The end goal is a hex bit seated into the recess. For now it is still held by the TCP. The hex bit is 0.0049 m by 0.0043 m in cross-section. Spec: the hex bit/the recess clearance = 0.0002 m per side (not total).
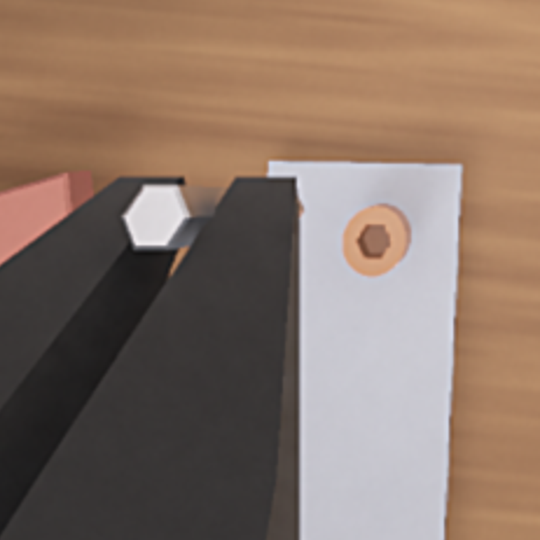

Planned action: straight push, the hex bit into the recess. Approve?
Not yet. Swing the hex bit's tail end 2 deg left and 3 deg toward the bottom of the picture, pivoting on its tip. Move the hex bit 4.1 mm right and 6.8 mm toward the bottom of the picture. Then push it straight in.
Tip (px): [284, 210]
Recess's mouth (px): [373, 241]
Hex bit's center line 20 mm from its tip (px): [243, 212]
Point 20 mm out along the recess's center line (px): [349, 255]

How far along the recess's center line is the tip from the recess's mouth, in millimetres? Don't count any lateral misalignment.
Hard to tell when looking along the axis: probably 30 to 48 mm. A look from the side would settle it.
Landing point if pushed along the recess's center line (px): [350, 192]
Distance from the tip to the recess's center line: 7.9 mm
